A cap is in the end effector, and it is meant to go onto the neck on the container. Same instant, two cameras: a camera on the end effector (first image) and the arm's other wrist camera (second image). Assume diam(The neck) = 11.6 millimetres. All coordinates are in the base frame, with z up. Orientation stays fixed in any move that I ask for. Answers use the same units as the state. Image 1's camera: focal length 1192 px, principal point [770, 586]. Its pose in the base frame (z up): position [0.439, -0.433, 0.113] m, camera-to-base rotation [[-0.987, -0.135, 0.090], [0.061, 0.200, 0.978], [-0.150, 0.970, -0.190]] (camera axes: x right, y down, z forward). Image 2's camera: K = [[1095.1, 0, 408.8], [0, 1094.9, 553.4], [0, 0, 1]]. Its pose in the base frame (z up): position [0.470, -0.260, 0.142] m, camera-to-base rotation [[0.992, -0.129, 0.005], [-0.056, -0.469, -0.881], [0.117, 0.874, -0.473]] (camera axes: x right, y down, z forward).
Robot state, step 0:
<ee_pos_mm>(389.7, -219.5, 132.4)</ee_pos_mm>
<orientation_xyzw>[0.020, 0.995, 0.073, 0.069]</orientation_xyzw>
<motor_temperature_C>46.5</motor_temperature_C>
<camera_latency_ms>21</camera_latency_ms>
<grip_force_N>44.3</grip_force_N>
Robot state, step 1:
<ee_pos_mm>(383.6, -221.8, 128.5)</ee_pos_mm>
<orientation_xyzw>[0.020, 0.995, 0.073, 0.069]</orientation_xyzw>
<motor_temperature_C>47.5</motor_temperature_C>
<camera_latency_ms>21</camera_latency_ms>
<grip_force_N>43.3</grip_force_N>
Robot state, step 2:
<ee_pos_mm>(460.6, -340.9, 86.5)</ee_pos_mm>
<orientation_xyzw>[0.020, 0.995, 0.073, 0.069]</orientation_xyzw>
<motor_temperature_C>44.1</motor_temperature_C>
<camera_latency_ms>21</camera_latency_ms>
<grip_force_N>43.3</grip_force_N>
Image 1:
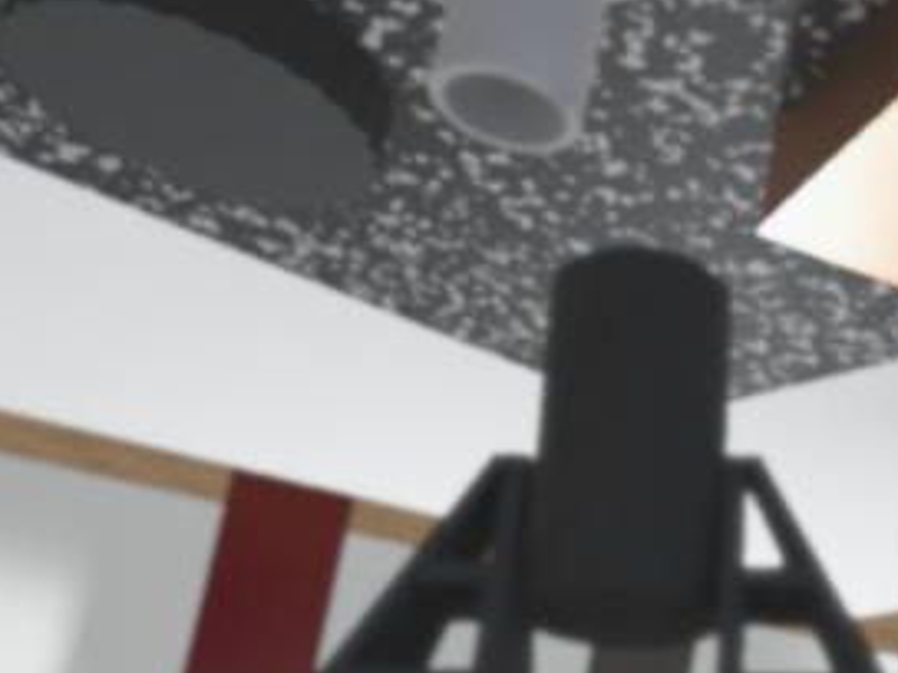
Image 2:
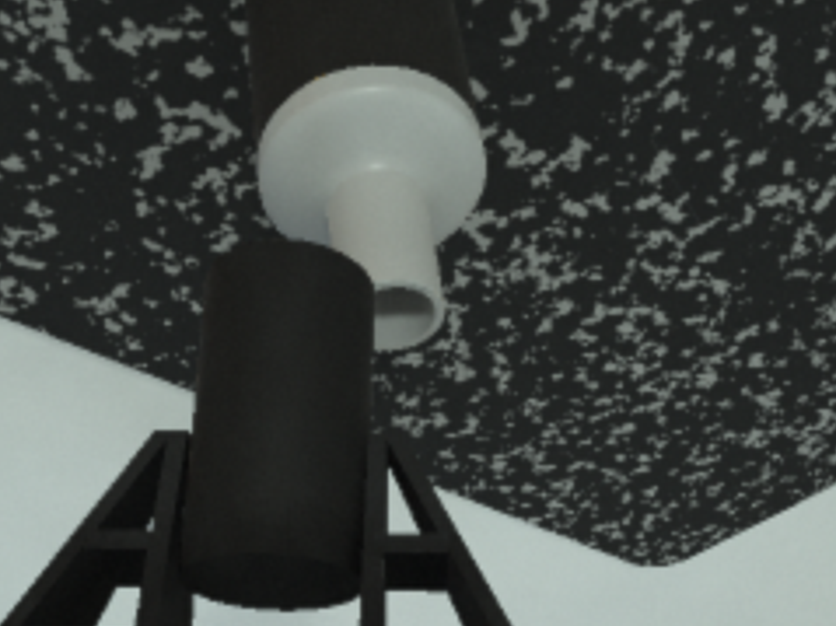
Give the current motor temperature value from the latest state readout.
44.1 C

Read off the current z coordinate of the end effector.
86.5 mm

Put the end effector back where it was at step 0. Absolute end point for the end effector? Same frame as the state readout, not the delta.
(389.7, -219.5, 132.4)
